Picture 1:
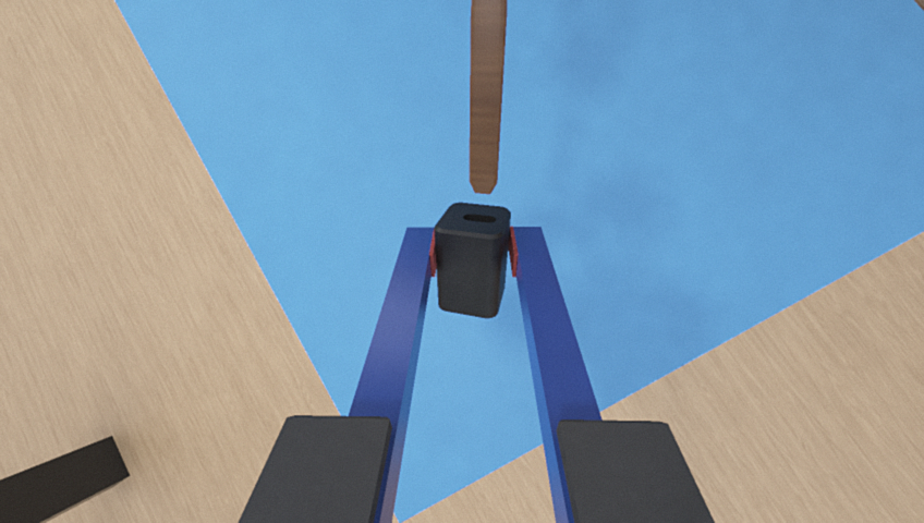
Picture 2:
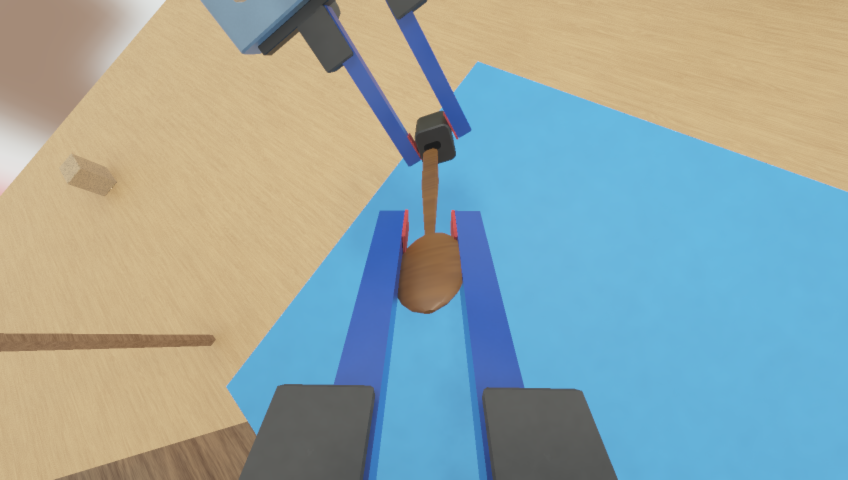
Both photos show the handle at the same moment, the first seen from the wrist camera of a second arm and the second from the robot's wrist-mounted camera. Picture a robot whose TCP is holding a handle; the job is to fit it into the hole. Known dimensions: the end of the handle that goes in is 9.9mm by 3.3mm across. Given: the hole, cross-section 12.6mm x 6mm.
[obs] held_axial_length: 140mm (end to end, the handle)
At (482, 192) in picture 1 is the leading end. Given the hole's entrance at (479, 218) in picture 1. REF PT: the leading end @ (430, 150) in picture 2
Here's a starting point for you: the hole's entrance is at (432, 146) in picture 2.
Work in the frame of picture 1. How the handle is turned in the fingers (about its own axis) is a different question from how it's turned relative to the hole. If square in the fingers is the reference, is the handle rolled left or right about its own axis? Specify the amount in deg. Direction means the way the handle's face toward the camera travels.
Right, 19°
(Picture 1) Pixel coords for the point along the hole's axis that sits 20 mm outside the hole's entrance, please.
(481, 164)
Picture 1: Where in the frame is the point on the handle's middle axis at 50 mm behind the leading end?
(488, 16)
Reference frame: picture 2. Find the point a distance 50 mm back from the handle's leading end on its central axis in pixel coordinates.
(430, 183)
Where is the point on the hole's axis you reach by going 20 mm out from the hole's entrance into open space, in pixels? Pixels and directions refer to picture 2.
(432, 157)
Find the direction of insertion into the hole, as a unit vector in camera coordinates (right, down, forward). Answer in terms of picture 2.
[0.02, -0.59, 0.81]
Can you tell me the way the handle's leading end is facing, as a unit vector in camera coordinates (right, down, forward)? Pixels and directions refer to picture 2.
[0.02, -0.59, 0.81]
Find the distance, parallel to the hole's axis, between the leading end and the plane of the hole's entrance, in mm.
10.5 mm
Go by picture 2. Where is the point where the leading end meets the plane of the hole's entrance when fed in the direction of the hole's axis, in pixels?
(430, 145)
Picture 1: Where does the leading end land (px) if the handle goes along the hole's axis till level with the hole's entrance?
(481, 219)
